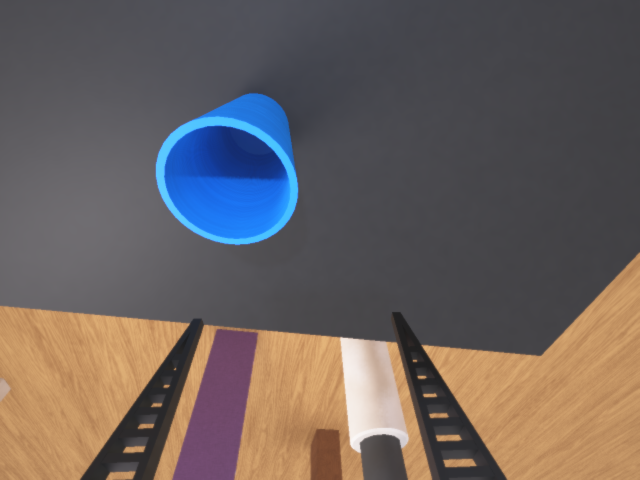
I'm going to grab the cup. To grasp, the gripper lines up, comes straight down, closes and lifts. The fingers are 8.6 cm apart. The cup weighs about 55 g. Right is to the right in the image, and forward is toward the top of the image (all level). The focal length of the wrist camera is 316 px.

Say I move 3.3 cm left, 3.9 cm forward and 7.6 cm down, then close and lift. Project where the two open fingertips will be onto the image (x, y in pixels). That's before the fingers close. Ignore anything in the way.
(168, 174) and (316, 170)

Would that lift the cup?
Yes

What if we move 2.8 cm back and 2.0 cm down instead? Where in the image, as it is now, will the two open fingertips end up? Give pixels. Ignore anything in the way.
(223, 326) and (377, 321)

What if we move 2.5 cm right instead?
(259, 320) and (446, 314)
